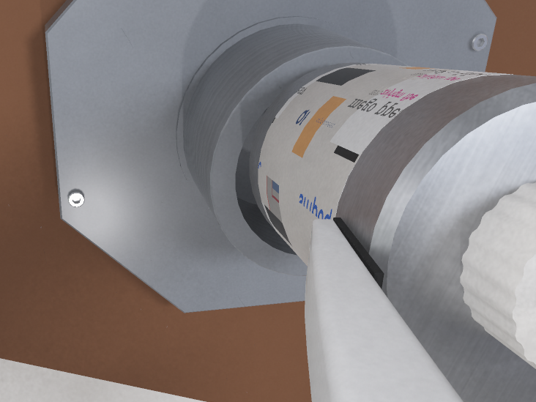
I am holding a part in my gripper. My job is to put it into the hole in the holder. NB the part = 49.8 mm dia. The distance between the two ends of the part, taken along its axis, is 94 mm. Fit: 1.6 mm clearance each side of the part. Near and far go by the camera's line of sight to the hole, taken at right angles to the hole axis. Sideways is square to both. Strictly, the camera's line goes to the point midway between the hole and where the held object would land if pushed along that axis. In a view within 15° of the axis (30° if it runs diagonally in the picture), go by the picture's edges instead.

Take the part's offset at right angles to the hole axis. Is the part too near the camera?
Yes
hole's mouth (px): (329, 170)
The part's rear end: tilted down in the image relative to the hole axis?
no
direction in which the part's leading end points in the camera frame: [-0.08, -0.27, 0.96]
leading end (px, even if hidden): (341, 160)
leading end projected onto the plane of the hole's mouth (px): (332, 152)
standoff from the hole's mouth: 5.9 mm
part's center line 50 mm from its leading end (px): (434, 207)
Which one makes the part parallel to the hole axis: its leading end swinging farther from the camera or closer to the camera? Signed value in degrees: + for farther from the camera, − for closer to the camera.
-10
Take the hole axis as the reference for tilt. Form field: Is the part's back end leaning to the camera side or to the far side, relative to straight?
The back end leans 10° to the camera side.
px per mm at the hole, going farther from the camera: 3.1
